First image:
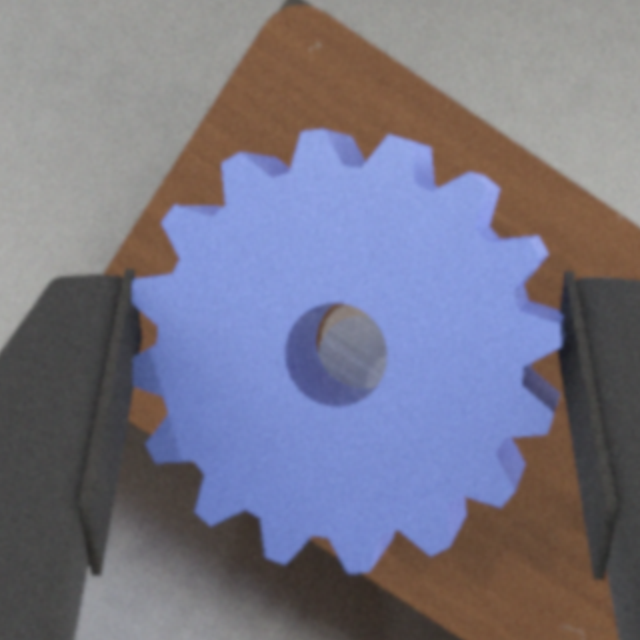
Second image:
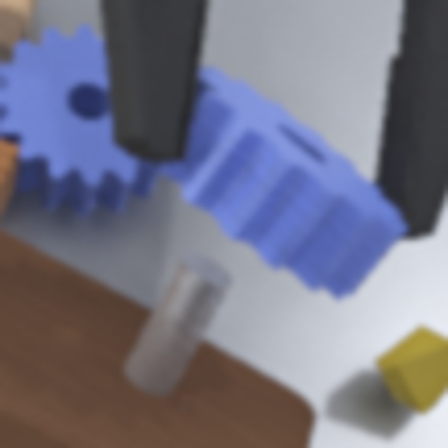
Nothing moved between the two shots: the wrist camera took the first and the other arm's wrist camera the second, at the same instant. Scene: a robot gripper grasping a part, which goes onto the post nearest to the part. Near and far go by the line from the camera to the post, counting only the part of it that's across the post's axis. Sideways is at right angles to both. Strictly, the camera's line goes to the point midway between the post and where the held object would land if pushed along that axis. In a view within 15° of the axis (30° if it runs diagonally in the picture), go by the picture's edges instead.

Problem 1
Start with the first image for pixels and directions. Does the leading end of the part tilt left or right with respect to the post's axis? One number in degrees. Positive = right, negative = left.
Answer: +10.7

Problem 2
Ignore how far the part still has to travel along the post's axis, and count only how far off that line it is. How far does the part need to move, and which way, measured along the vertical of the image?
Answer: 3 mm toward the bottom

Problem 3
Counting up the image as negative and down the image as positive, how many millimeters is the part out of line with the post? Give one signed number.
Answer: -3 mm

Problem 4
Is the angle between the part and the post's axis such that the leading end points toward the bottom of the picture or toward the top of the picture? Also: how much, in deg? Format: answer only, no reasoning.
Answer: 0.2° down
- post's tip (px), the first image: (359, 357)
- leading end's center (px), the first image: (362, 341)
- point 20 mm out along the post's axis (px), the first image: (361, 376)
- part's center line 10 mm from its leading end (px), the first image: (346, 349)
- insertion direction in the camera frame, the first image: [0.01, -0.13, 0.99]
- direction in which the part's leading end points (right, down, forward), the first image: [0.20, -0.12, 0.97]
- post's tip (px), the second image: (208, 269)
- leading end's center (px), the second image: (250, 212)
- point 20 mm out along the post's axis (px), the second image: (255, 180)
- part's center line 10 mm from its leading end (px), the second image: (283, 169)
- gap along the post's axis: 15 mm
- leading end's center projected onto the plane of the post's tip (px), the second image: (213, 279)
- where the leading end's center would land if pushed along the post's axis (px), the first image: (361, 329)

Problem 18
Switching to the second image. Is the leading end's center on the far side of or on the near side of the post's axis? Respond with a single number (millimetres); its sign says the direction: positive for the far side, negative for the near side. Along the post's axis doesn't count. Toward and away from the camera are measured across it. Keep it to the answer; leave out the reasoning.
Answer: -3

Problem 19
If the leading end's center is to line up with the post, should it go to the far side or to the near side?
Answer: far side
